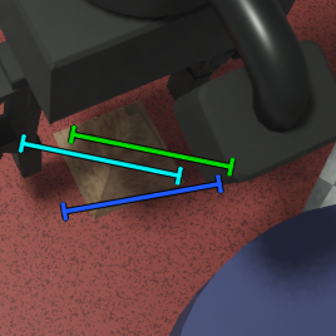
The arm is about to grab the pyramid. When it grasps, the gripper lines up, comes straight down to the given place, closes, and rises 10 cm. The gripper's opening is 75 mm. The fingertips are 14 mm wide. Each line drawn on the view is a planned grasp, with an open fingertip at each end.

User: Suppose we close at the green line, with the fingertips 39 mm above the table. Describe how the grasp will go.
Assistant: It slips out as the fingers close.
